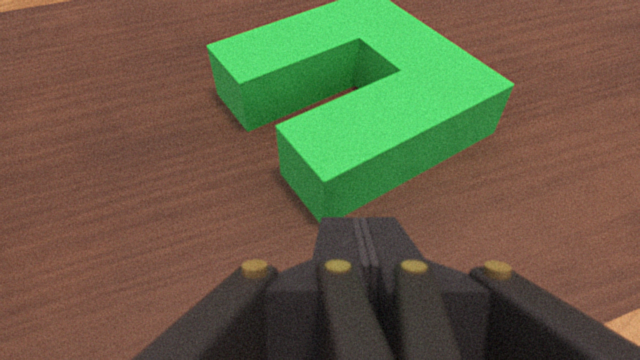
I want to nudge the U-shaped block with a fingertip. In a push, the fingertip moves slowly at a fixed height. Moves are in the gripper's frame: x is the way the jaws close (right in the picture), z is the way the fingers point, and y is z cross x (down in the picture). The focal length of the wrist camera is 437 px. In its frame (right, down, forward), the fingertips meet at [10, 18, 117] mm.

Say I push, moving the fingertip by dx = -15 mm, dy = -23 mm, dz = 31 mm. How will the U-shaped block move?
It slides, and turns clockwise by about 15° (seen from above).

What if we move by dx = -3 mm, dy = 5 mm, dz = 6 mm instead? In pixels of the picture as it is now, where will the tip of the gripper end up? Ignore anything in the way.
[345, 257]

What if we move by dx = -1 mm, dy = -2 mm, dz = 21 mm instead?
[349, 215]

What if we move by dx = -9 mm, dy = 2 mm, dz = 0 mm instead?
[323, 256]
